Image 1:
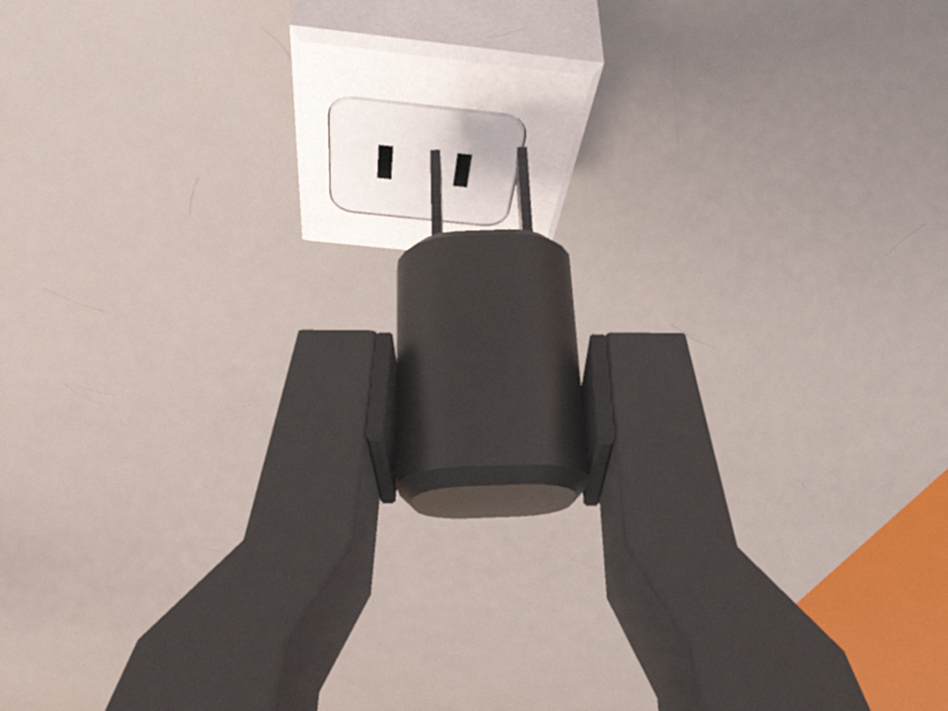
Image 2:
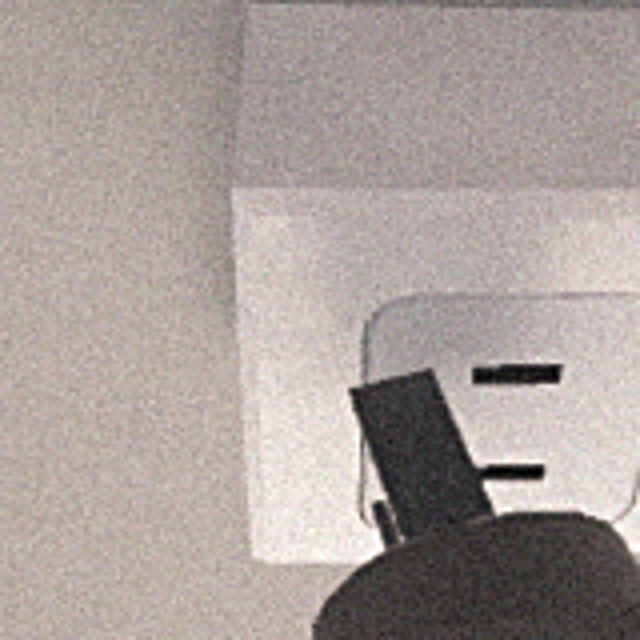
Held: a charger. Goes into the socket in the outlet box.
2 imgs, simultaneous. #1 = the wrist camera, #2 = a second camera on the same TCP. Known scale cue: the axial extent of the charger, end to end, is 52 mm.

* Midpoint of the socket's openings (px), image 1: (423, 166)
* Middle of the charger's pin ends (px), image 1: (478, 159)
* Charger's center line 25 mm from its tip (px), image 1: (485, 309)
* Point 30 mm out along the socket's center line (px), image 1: (412, 310)
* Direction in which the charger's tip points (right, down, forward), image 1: [-0.03, -0.92, 0.39]
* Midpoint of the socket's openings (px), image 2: (510, 426)
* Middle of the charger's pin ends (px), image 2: (399, 441)
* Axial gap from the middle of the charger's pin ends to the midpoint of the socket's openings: 8.2 mm
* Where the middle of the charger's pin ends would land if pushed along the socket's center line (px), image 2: (393, 363)
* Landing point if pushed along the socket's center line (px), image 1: (479, 123)
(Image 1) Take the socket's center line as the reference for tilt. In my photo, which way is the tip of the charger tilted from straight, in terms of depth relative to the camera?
Toward the camera
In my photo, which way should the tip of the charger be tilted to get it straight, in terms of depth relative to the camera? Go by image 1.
Away from the camera
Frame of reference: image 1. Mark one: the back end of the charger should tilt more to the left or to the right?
left
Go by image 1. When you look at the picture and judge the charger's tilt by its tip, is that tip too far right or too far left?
The tip is too far left.
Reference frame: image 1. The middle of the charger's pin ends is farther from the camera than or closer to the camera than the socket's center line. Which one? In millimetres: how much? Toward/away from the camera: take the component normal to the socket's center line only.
9.5 mm closer
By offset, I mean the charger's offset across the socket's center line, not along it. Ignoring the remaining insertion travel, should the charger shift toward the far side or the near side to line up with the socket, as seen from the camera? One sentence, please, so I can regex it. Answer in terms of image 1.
It should shift toward the far side.
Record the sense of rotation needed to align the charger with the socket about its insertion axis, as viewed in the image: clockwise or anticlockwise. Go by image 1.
clockwise
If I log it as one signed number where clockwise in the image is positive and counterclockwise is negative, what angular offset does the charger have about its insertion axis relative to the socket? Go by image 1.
-8°
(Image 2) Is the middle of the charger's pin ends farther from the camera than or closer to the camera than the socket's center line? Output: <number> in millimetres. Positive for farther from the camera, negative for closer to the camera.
-9.2
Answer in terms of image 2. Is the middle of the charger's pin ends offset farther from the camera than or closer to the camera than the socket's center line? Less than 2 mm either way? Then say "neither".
Closer
